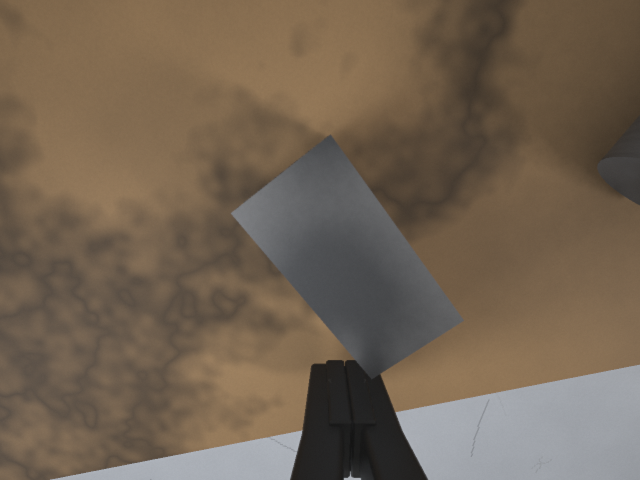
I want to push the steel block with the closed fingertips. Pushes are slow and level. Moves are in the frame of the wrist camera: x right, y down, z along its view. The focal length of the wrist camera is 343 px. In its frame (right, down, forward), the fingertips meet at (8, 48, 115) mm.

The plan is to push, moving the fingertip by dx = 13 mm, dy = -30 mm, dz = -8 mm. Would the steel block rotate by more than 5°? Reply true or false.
true
